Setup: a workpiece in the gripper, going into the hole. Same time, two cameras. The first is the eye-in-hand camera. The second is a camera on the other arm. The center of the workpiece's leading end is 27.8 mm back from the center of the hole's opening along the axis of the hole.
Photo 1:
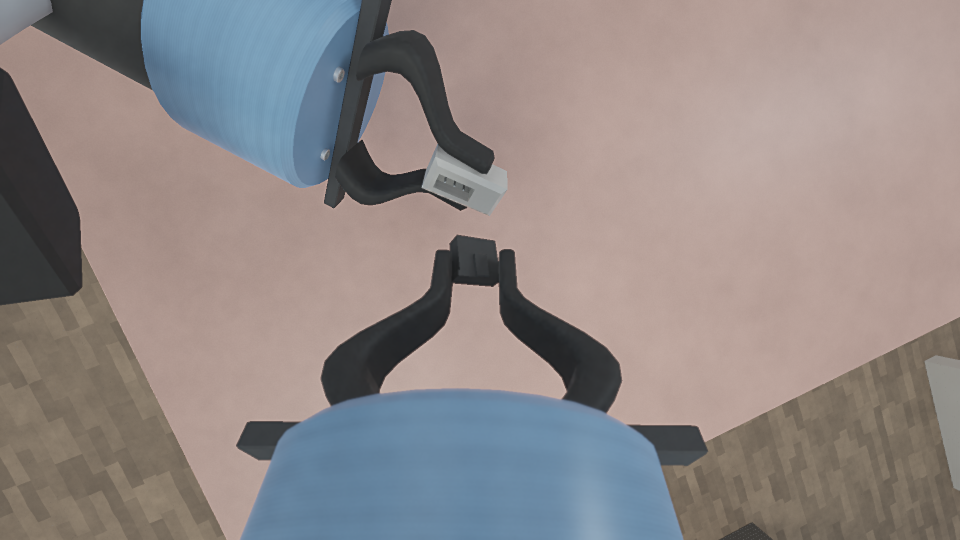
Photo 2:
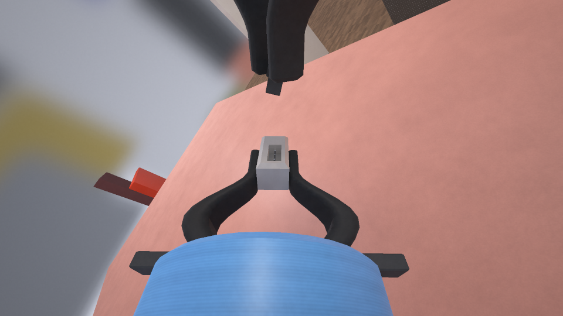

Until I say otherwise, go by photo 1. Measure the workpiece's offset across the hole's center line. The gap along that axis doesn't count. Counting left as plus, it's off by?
-9.1 mm

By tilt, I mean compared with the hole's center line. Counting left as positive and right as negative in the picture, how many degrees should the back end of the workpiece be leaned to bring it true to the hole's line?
10°

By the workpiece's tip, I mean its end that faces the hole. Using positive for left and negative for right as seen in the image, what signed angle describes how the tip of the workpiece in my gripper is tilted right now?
10°

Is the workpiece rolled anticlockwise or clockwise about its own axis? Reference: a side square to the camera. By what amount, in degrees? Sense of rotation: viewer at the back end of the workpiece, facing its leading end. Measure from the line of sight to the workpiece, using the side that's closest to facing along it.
30° clockwise

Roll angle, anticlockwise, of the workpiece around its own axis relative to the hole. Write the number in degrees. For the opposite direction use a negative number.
0

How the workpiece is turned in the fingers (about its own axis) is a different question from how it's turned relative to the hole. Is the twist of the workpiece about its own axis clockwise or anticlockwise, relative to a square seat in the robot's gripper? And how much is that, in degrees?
29° clockwise

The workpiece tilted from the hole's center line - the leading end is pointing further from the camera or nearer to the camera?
Nearer

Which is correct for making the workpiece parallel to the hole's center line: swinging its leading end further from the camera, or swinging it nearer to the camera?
Further

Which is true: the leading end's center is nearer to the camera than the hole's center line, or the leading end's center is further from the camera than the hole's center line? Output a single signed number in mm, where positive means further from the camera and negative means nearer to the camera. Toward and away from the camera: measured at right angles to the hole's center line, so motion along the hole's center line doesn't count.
2.5

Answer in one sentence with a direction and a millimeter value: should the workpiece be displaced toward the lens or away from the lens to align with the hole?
It should be displaced 2.5 mm toward the lens.
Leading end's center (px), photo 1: x=472, y=241
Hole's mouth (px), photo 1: x=454, y=188
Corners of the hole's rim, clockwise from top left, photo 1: x=439, y=173, x=475, y=189, x=467, y=201, x=432, y=187
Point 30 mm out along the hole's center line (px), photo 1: x=447, y=237
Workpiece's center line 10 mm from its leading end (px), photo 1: x=475, y=266
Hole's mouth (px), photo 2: x=274, y=152
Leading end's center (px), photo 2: x=272, y=94
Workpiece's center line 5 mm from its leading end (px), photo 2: x=275, y=83
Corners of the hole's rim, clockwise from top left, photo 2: x=268, y=144, x=281, y=144, x=281, y=161, x=266, y=160
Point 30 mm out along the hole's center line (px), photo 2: x=273, y=95
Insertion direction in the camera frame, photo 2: [0.00, 0.83, 0.56]
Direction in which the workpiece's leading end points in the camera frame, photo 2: [-0.23, 0.93, 0.31]
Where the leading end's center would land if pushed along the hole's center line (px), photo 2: x=273, y=143
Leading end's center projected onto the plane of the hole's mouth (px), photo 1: x=475, y=195

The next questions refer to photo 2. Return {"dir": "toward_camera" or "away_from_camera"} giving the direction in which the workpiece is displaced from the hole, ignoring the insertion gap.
{"dir": "away_from_camera"}

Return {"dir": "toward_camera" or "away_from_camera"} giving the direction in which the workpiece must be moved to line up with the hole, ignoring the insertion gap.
{"dir": "toward_camera"}

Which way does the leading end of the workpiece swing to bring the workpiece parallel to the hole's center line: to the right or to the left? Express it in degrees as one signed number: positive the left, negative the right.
-13
